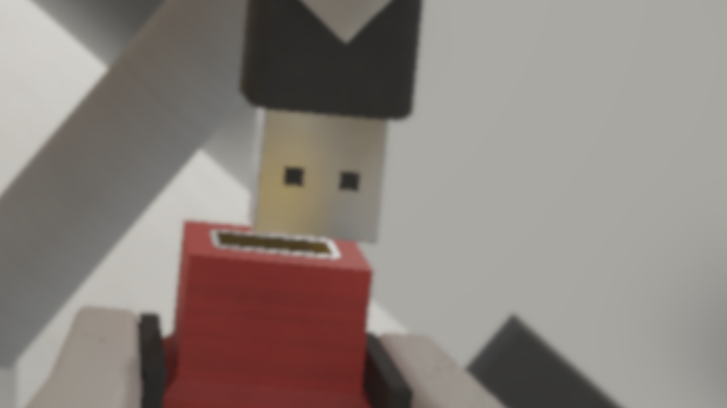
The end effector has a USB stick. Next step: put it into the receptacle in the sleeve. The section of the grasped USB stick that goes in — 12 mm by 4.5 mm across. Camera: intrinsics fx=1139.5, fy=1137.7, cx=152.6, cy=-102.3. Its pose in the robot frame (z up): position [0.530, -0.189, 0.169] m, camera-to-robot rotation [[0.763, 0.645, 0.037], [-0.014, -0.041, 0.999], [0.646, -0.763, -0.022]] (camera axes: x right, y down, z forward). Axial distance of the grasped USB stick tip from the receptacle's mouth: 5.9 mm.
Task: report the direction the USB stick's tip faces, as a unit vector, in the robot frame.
[0.57, -0.04, -0.82]

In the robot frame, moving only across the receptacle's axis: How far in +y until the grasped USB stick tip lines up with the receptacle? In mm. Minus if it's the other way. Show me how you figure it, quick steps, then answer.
Move right ≈ -3.6 mm, along [0.81, -0.17, 0.56]
Move away from the camera ≈ 13.7 mm, along [0.15, 0.99, 0.08]
y: -3.6 × -0.17 + 13.7 × 0.99 = 14.2 mm
=> 14.2

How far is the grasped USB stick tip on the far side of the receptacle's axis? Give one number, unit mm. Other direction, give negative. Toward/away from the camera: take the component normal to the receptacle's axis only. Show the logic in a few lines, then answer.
Tip at (311, 232), receptacle at (274, 243)
Gap along the axis ≈ 5.9 mm
Pushed straight in, it lands at (305, 293)
Its miss has a component of 44.3 px toward the camera
Scale that way ≈ 3.23 px/mm
Offset = 44.3 / 3.23 = 13.7 mm
=> -13.7

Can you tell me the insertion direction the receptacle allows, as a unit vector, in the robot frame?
[0.57, -0.02, -0.82]

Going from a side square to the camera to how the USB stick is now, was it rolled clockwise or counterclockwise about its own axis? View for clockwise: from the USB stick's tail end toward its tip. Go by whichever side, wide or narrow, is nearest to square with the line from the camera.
Counterclockwise

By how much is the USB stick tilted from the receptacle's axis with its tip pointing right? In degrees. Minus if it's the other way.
0
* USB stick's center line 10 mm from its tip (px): (321, 128)
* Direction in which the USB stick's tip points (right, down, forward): [-0.09, 1.00, 0.00]
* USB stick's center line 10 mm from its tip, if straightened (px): (322, 128)
